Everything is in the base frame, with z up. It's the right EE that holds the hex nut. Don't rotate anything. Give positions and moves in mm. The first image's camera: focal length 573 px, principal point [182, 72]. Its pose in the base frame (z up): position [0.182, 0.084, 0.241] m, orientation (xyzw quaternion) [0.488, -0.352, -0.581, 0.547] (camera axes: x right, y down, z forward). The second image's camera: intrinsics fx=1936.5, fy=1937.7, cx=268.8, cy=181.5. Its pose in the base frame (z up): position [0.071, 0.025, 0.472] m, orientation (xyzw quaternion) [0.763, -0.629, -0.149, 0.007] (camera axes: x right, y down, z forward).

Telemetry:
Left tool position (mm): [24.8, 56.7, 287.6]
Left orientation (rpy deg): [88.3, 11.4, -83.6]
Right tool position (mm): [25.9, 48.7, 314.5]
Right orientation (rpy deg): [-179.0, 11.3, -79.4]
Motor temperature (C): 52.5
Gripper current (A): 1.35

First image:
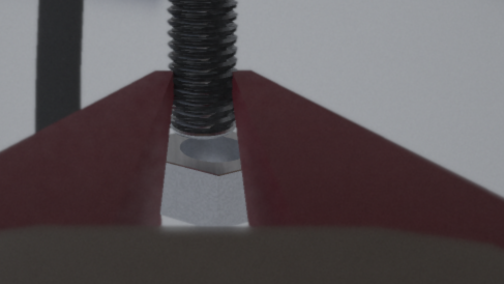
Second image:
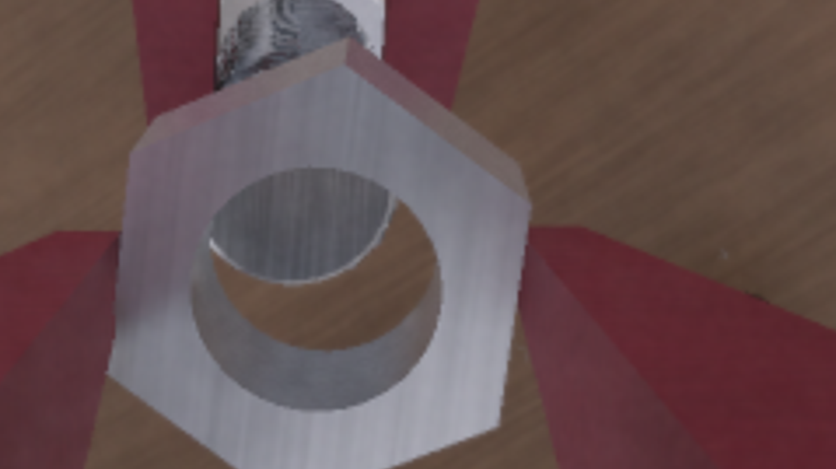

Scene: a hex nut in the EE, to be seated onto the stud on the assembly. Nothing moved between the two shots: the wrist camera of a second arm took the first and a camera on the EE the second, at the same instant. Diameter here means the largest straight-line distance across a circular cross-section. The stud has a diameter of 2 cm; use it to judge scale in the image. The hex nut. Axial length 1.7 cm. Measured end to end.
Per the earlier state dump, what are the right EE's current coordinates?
[25.9, 48.7, 314.5]

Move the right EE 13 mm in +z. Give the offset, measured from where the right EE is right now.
[0.0, 0.0, 13.0]

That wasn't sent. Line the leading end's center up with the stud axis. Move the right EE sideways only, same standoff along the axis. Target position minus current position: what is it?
[2.6, 3.4, 0.6]
